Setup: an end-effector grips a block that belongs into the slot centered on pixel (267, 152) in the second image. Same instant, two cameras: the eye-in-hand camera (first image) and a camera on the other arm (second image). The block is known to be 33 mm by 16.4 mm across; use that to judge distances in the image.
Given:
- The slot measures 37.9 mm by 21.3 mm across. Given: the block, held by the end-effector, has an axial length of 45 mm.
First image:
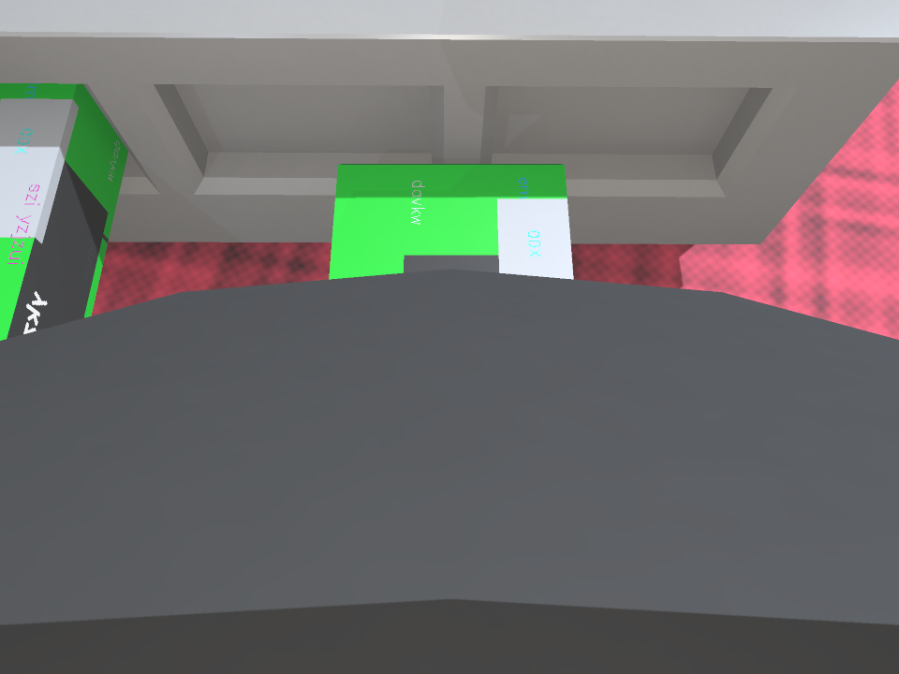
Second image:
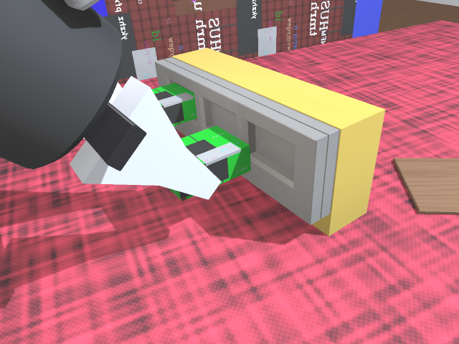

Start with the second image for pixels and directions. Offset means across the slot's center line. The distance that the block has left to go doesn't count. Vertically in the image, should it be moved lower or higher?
Lower

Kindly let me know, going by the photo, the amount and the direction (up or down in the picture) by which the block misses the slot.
Up, 9.7 mm

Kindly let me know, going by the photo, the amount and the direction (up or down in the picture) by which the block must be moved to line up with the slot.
Down, 9.7 mm

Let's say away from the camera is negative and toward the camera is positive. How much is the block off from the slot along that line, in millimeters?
-24.3 mm
